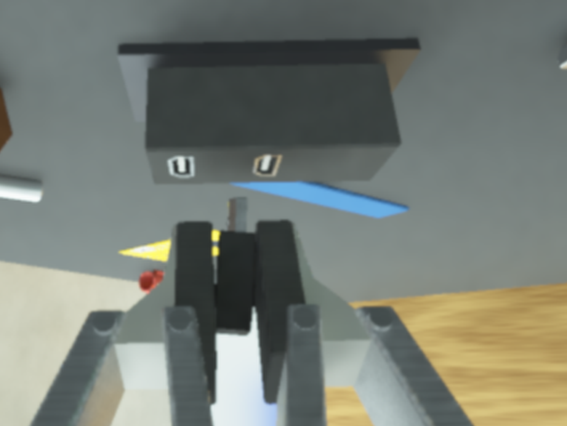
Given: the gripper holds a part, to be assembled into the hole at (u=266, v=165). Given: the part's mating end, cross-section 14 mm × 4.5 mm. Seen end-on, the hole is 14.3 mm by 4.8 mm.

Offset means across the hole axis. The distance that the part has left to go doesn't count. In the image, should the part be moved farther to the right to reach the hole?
Yes
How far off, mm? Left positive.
8.2 mm
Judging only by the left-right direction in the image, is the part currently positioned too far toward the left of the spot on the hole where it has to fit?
Yes
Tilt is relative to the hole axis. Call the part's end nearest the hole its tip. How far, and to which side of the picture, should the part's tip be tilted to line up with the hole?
5° to the left
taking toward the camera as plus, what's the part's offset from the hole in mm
-3.1 mm
